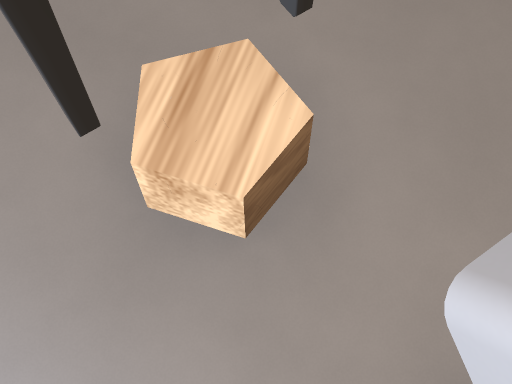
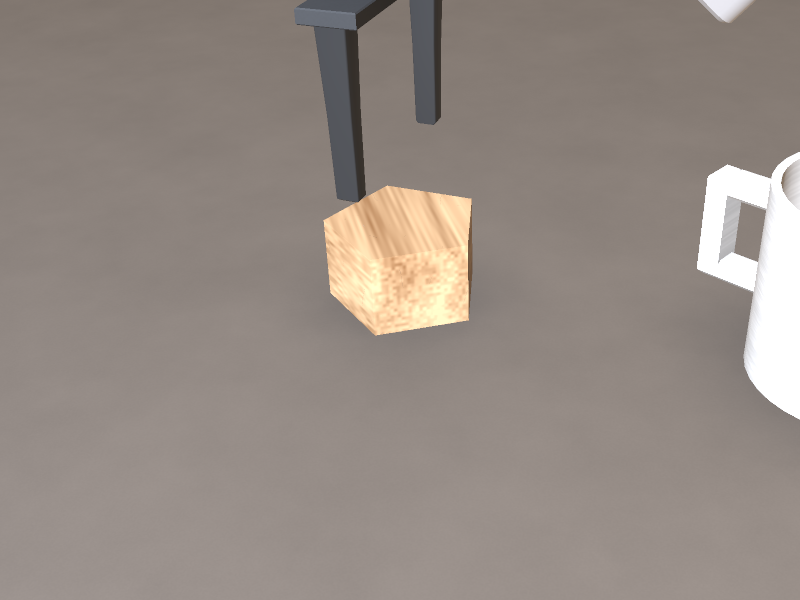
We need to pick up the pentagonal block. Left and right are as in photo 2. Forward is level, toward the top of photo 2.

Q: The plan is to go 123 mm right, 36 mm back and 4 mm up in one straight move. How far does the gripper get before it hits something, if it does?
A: All the way
